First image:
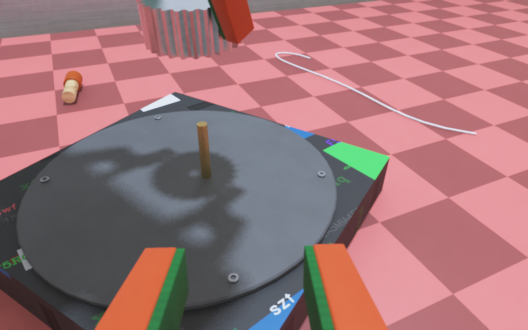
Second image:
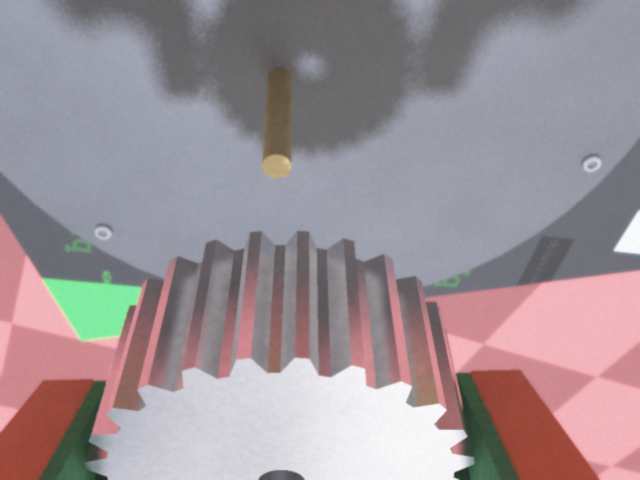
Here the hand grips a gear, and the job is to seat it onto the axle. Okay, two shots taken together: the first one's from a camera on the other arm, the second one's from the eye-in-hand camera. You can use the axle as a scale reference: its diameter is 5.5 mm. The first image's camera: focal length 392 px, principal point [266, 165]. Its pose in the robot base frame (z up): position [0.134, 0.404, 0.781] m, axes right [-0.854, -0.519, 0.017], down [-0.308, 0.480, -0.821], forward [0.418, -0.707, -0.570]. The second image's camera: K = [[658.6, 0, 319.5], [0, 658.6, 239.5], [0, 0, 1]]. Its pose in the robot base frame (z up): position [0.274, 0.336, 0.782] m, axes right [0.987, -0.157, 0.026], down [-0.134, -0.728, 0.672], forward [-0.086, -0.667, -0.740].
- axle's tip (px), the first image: [201, 124]
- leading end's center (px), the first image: [194, 40]
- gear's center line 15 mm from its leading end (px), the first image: [190, 7]
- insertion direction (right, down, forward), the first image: [-0.02, 0.82, 0.57]
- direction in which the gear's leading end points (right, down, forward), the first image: [0.00, 0.80, 0.61]
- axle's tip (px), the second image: [276, 166]
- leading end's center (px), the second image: [286, 354]
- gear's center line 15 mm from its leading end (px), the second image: [282, 447]
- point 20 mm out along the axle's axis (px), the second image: [273, 237]
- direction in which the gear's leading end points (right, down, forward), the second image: [-0.01, -0.64, 0.77]
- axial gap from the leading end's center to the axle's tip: 42.9 mm
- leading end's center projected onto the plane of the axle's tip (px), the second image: [288, 174]
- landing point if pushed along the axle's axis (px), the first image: [201, 121]
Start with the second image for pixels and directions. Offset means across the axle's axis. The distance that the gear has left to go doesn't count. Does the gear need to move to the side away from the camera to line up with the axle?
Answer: No
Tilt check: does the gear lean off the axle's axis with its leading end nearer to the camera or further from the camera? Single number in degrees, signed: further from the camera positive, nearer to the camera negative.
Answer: +3
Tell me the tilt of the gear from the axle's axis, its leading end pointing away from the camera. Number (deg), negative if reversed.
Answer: +3
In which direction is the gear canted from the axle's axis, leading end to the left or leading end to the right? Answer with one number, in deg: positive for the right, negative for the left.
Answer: +1
